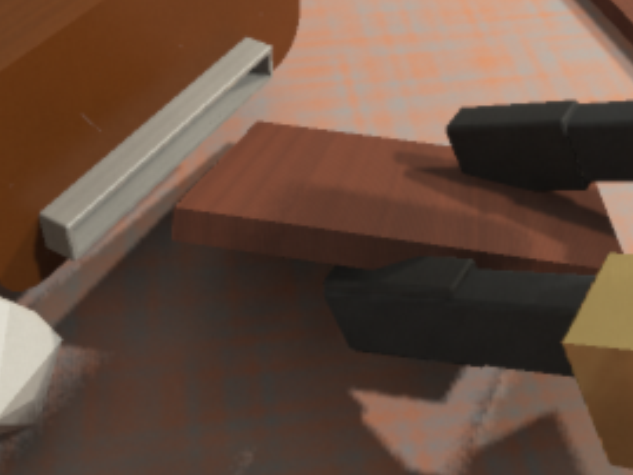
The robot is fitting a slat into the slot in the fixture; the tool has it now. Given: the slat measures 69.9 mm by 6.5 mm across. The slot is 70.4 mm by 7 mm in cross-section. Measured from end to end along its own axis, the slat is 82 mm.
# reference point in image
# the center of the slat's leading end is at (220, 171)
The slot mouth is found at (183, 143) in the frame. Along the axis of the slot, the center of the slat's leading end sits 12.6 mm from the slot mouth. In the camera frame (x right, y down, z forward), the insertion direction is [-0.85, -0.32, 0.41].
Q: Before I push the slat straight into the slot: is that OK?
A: Not yet. Swing the slat's back end 15° down in the image and 15° towards the camera, pivoting on its leading end. Roll it 26° counterclockwise, as seen from its back end. Move the slat 0.0023 m up in the image and 0.0018 m away from the camera. Then guide it straight in.

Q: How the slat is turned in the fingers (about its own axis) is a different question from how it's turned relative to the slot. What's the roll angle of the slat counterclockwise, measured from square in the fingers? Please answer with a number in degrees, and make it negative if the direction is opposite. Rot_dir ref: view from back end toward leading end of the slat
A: -26
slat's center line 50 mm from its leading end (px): (448, 202)
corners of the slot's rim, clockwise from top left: (73, 228), (269, 53), (270, 75), (78, 252)
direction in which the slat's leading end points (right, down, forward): [-0.98, -0.13, 0.13]
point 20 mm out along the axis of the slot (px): (255, 174)
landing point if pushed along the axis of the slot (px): (174, 151)
